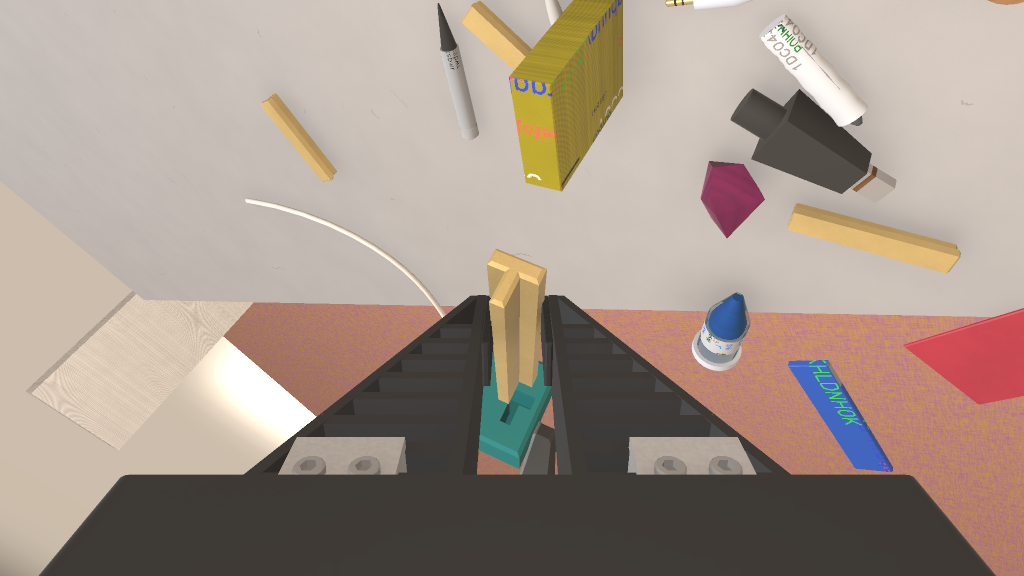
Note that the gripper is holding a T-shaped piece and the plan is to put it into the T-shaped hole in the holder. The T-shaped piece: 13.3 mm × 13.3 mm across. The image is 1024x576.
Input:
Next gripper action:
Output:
It's lined up and straight, so guide it straight in.
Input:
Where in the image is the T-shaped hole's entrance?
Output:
[512, 406]
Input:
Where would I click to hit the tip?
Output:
[511, 385]
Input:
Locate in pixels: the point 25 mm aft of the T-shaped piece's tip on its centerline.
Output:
[511, 360]
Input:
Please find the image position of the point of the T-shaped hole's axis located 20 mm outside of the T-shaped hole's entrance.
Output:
[511, 391]
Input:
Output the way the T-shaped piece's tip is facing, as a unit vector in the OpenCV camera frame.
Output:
[0.00, 0.46, 0.89]
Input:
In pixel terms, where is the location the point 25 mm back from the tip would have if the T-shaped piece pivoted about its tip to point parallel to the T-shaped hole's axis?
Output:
[511, 360]
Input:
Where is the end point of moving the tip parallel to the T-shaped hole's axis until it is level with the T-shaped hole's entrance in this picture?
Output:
[512, 406]
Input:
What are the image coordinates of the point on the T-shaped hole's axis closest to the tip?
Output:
[511, 385]
